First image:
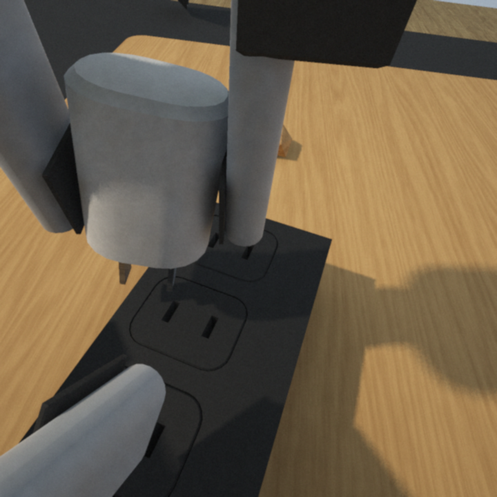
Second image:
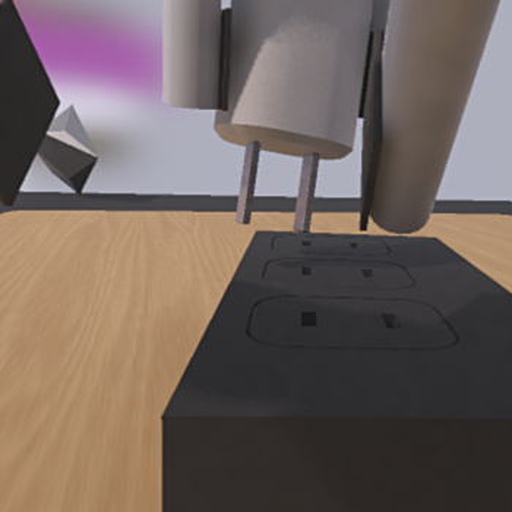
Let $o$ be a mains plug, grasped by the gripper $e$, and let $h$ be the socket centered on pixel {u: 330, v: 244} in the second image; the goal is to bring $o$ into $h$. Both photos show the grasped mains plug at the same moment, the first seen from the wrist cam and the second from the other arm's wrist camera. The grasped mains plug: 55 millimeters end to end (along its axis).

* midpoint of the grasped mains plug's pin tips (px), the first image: (148, 280)
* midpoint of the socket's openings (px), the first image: (230, 245)
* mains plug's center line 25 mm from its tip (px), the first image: (151, 211)
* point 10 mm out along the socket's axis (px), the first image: (232, 225)
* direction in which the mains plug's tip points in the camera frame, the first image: [-0.22, 0.71, 0.67]
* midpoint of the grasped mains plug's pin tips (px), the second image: (272, 228)
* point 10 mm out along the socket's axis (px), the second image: (332, 206)
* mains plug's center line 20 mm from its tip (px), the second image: (285, 132)
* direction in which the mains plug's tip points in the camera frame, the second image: [-0.14, 0.99, 0.00]
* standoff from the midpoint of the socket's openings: 8 mm
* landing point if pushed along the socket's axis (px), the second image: (271, 267)
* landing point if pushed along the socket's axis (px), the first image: (152, 295)

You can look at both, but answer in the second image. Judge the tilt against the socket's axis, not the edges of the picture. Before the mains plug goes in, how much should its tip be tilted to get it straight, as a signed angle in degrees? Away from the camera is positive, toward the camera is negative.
+9°

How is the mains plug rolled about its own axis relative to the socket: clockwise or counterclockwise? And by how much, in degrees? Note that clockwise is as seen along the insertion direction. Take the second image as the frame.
19 deg counterclockwise

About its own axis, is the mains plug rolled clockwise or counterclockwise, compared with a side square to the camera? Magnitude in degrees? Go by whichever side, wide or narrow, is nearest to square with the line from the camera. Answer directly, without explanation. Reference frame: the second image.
17 deg counterclockwise

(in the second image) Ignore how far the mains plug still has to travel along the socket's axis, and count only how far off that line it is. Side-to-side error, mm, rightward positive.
-14 mm

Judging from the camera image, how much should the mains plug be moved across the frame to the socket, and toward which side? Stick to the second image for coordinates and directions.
14 mm toward the right

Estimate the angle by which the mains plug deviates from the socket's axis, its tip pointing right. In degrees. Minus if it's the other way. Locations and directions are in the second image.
-6

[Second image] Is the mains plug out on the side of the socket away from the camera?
No

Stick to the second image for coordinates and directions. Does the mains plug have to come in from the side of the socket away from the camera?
No
